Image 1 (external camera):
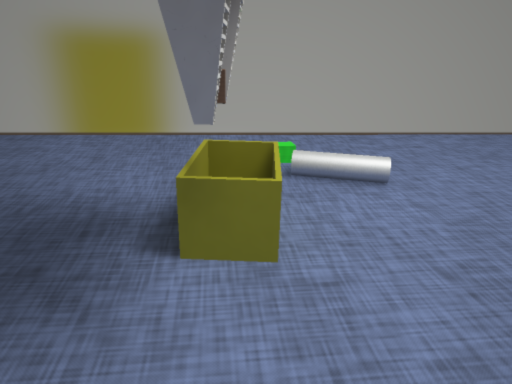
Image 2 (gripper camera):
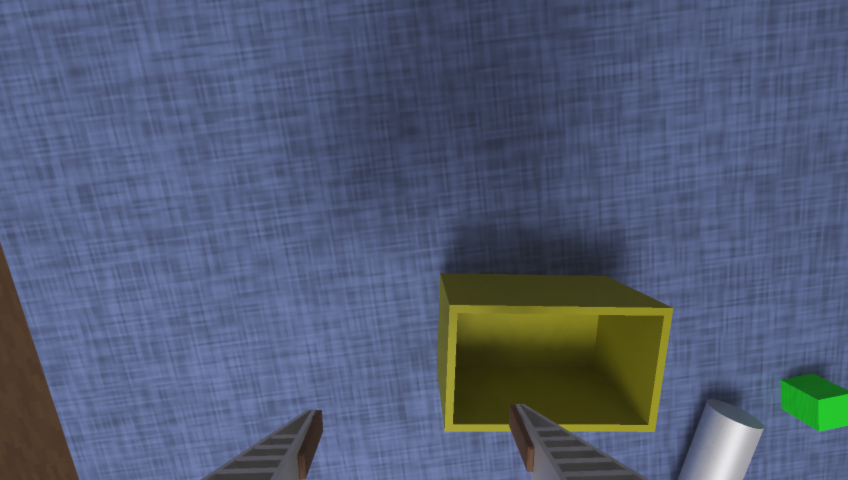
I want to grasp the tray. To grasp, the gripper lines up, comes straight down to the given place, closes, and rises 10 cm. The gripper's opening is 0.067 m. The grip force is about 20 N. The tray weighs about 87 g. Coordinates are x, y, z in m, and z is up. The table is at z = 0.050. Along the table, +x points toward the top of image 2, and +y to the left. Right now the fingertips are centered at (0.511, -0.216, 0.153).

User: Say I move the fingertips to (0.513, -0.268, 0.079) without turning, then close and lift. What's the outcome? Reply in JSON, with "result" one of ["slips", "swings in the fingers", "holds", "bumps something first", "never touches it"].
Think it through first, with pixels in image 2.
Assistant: Open fingertips: (447, 328) and (563, 325)
Their height above the table: 0.029 m
Way in: a finger hits the tray at (450, 361).
Answer: {"result": "bumps something first"}

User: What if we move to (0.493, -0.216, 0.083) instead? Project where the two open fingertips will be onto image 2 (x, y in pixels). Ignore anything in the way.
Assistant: (356, 365) and (474, 362)

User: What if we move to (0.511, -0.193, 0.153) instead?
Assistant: (259, 421) and (446, 416)

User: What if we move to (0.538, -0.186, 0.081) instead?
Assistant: (298, 288) and (421, 286)

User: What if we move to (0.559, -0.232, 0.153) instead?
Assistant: (363, 290) and (560, 287)

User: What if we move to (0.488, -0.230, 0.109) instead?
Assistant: (375, 402) and (510, 398)

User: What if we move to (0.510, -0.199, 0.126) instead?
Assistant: (300, 379) and (454, 376)

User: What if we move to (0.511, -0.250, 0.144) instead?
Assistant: (418, 403) and (590, 398)
